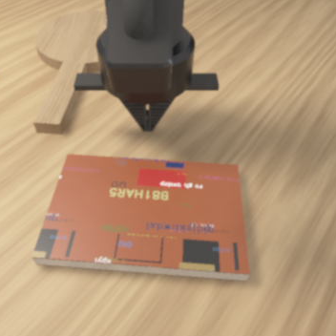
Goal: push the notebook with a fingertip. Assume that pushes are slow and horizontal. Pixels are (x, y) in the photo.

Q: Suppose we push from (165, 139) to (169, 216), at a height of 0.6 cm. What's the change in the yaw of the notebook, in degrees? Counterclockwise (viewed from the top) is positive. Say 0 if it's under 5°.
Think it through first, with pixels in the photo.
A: In the photo, it goes mostly down.
The center of mass is at (146, 210).
The push's line passes right of the center of mass.
Pushing down, right of the center of mass, turns it clockwise.
Answer: -18
